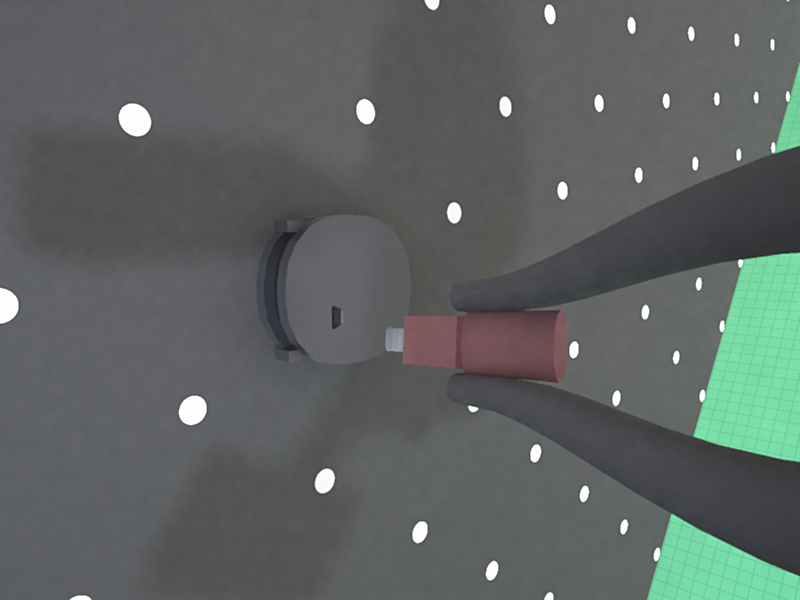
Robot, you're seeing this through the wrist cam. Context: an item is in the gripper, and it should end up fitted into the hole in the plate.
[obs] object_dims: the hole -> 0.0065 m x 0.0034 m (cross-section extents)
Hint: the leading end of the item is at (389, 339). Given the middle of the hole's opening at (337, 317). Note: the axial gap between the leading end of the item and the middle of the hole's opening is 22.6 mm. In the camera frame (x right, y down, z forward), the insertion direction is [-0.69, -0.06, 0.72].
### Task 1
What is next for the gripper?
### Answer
Tilt the item's back end 4° toward the bottom of the picture and 6° away from the viewer, pivoting on its tip. Roll it 7° anticlockwise, as seen from its back end. Shift the item 4 mm toward the top of the picture and 1 mm away from the viewer. Then slide it straight in.
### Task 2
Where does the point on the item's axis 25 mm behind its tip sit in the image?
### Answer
(457, 342)
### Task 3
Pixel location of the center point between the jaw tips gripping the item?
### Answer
(464, 342)
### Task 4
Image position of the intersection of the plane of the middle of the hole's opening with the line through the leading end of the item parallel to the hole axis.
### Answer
(333, 330)
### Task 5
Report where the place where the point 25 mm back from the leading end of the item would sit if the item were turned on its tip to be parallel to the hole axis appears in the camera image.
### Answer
(464, 350)
